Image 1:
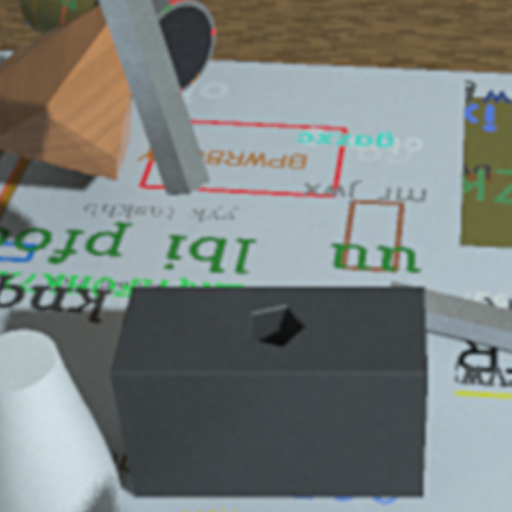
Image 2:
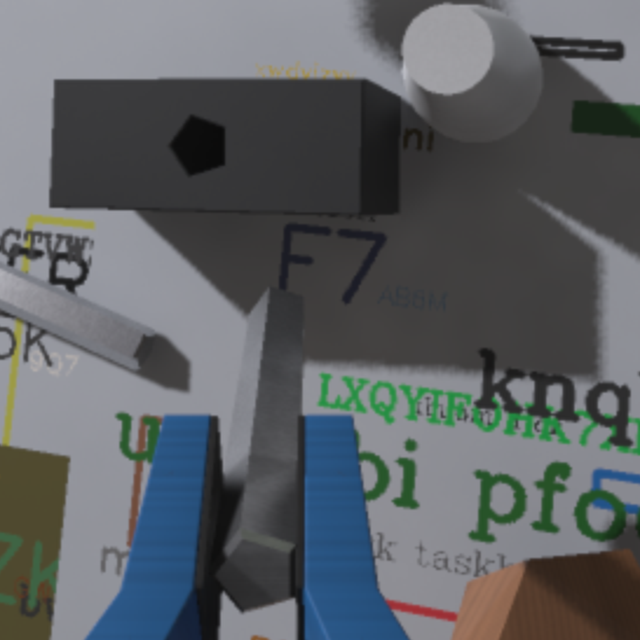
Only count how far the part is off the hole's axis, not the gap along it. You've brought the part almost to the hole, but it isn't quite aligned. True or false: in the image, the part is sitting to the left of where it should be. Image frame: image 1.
True
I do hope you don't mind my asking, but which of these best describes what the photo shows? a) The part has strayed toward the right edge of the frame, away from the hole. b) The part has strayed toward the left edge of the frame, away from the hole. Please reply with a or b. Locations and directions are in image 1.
b
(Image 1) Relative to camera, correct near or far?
Near
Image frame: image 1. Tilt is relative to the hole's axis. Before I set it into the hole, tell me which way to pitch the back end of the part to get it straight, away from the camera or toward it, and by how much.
Toward the camera by 17°
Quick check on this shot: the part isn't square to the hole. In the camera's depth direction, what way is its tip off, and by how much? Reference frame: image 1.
Toward the camera, 17°
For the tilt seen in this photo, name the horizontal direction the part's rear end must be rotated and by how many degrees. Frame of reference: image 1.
Right, 11°
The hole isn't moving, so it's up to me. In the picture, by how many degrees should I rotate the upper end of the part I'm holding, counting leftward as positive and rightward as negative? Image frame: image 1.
-11°
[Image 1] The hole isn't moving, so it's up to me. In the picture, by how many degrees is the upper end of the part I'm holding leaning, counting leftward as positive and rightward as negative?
11°
